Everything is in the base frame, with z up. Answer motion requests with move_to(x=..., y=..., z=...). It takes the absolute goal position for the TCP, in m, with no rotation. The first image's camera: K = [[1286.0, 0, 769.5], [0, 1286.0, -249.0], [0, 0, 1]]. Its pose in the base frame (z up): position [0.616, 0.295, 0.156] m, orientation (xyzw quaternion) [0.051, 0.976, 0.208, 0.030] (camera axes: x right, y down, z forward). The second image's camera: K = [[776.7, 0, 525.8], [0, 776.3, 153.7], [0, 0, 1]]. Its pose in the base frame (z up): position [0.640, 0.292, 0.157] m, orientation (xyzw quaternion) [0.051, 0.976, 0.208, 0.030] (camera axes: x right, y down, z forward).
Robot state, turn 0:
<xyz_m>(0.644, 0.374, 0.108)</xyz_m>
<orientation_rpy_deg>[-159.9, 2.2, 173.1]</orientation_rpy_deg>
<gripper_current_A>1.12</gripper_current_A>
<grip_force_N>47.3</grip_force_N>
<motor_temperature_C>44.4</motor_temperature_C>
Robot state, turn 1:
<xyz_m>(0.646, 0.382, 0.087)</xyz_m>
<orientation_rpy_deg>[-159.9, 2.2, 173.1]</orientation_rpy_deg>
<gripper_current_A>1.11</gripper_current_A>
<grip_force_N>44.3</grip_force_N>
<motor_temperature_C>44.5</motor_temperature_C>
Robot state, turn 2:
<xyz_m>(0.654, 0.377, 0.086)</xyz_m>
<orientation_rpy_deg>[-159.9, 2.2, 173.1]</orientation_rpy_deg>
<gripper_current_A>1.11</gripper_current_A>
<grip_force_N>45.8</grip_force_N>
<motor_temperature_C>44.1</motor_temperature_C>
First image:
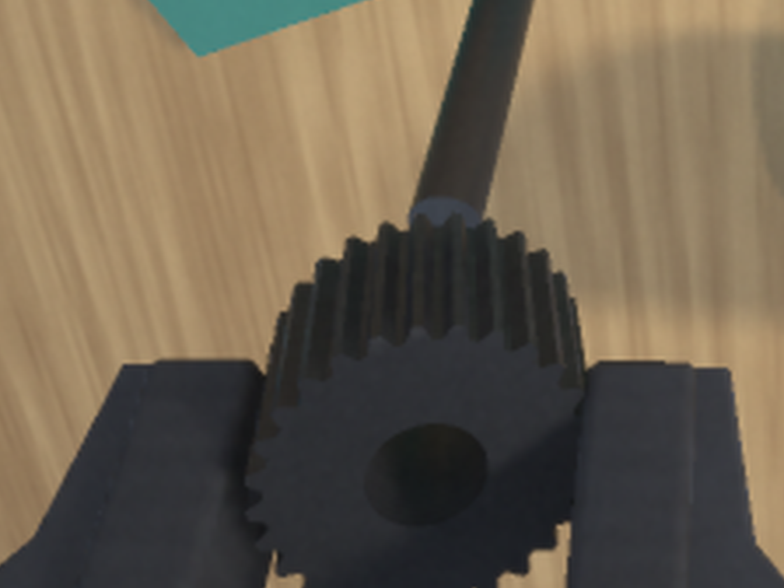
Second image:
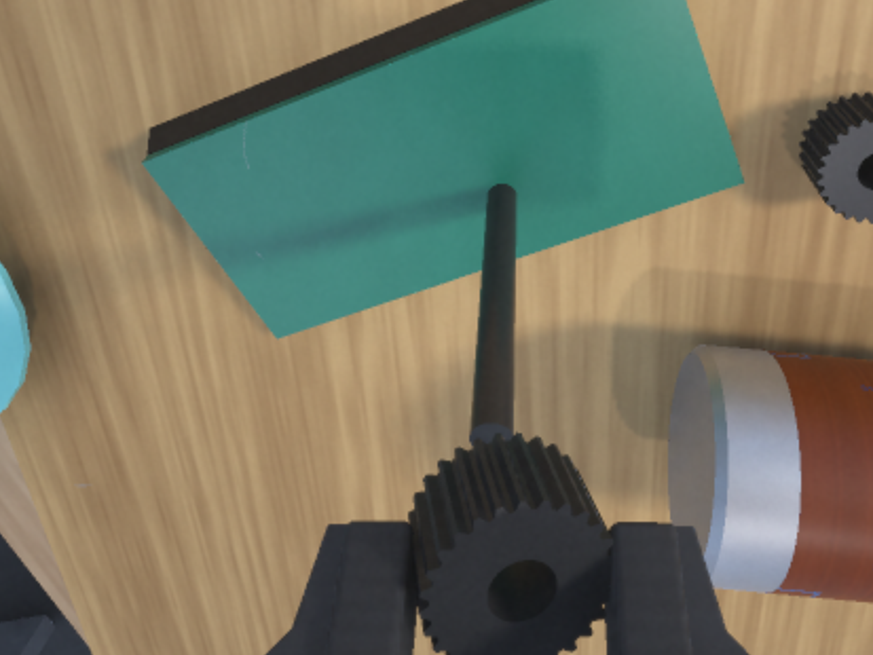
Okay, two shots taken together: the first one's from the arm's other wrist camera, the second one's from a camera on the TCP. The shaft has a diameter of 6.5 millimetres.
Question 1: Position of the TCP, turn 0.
(0.644, 0.374, 0.108)
